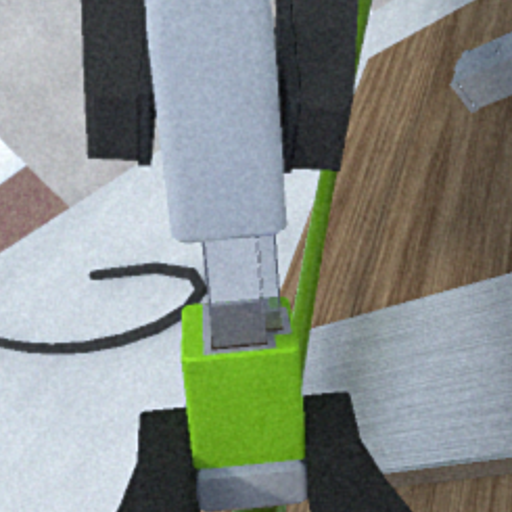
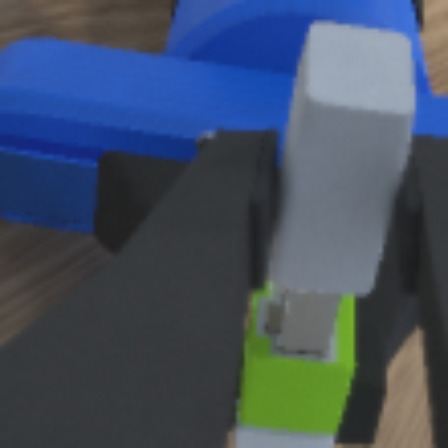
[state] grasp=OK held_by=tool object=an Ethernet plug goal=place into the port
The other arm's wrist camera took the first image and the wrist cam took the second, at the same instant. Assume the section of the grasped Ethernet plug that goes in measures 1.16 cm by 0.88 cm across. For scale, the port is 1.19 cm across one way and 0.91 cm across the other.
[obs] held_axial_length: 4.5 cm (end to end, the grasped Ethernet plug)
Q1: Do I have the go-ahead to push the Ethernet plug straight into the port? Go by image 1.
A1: Yes. It's lined up and straight, so push it straight in.
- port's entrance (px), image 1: [237, 325]
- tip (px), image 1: [237, 324]
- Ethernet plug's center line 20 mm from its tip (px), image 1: [224, 175]
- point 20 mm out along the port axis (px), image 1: [223, 176]
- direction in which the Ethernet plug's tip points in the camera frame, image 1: [0.08, 0.93, 0.37]
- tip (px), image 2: [304, 320]
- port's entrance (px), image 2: [304, 321]
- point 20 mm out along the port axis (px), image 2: [327, 221]
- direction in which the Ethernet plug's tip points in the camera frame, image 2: [-0.18, 0.84, 0.51]
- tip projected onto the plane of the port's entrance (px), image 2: [304, 321]
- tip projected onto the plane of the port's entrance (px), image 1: [238, 325]
